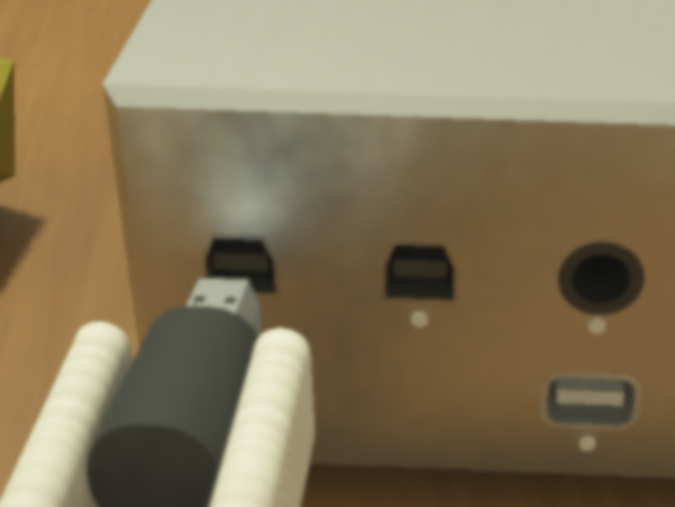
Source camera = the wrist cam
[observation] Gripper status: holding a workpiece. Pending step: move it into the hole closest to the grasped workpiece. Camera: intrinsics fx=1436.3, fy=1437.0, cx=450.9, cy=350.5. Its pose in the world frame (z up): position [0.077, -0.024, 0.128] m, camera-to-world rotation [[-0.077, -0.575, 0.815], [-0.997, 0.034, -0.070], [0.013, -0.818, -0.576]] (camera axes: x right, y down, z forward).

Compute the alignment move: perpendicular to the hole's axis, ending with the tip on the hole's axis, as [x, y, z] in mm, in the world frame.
[-0.1, -0.5, 1.4]
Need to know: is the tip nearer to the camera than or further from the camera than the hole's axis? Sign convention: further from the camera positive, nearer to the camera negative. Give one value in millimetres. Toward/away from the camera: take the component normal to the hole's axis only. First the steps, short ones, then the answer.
Tip at [225, 307], hole at [239, 265]
Gap along the axis ≈ 7.0 mm
Pushed straight in, it lands at [236, 275]
Its miss has a component of 10.5 px further from the camera
Scale that way ≈ 6.92 px/mm
Offset = 10.5 / 6.92 = 1.5 mm
Answer: +1.5
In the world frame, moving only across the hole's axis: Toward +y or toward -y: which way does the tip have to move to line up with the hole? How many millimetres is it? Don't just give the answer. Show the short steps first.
Move to the right ≈ 0.1 mm, along [-0.12, -0.94, -0.33]
Move further from the camera ≈ -1.5 mm, along [0.04, 0.32, -0.95]
y: 0.1 × -0.94 + -1.5 × 0.32 = -0.6 mm
Answer: 0.6 mm -y
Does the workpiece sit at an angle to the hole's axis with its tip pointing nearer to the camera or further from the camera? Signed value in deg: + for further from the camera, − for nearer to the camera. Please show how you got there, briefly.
Tip at [225, 307]
30 mm back along its center line: [170, 440]
If it were straight, that would be at [172, 473]
The difference has a component of 28.7 px nearer to the camera
At about 7.65 px/mm, that's 28.7 / 7.65 = 3.8 mm
Its back end leans asin(3.8 / 30) = 7° that way, so its tip points further from the camera
Answer: +7
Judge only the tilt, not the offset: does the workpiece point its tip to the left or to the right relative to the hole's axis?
Right
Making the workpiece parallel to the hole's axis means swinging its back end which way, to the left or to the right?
Right
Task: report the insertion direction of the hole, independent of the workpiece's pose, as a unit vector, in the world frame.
[0.99, -0.13, 0.00]
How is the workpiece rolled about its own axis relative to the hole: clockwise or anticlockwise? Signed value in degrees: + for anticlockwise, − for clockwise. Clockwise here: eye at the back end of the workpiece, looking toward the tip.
0
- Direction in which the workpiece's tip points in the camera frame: [0.04, -0.46, 0.89]
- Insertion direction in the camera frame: [0.05, -0.57, 0.82]
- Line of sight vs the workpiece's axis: 28°
